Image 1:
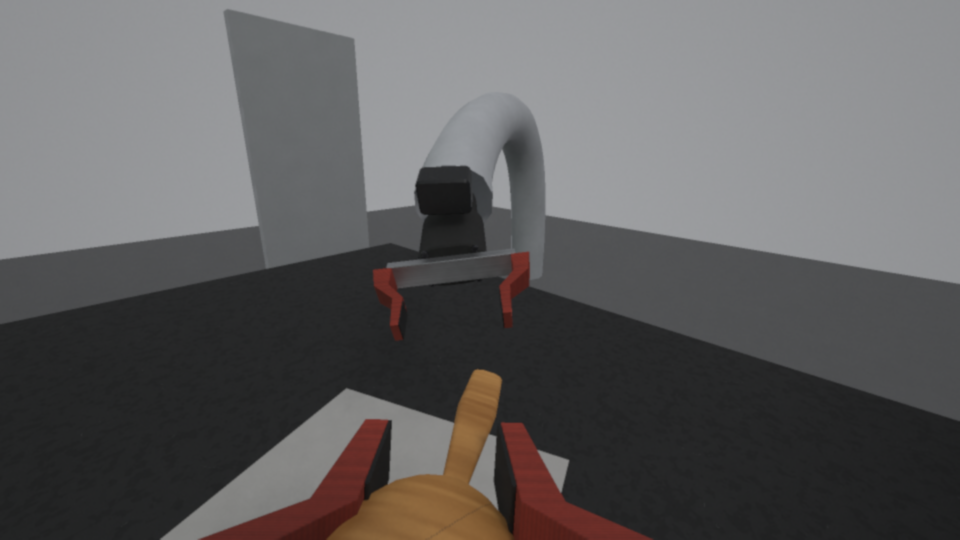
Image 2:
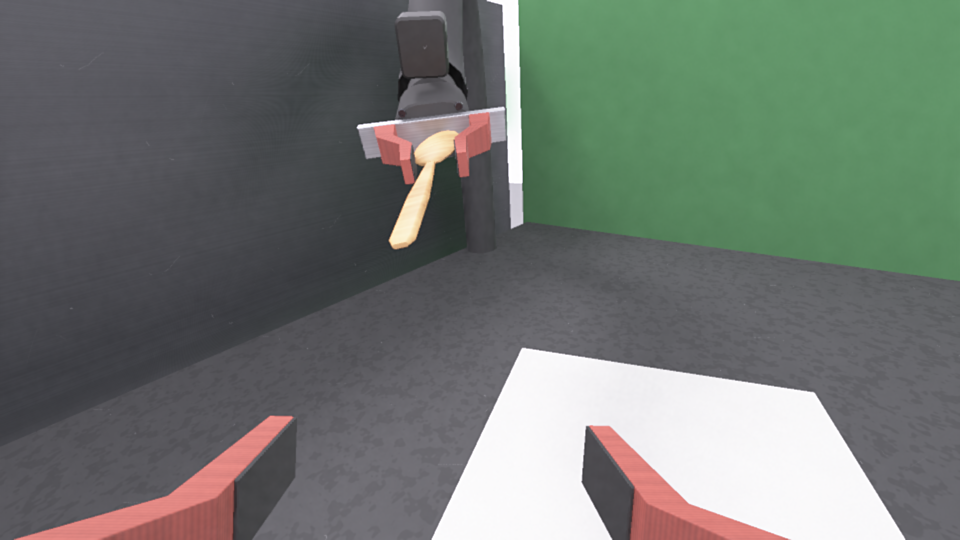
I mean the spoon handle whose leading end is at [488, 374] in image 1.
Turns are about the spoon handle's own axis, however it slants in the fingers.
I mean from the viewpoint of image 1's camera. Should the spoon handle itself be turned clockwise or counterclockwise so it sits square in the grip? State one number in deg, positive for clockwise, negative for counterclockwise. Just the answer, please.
-13
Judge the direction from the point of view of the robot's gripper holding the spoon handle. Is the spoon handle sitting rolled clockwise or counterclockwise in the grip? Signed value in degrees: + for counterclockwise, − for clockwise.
-13
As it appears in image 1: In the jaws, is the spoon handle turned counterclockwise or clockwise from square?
Clockwise
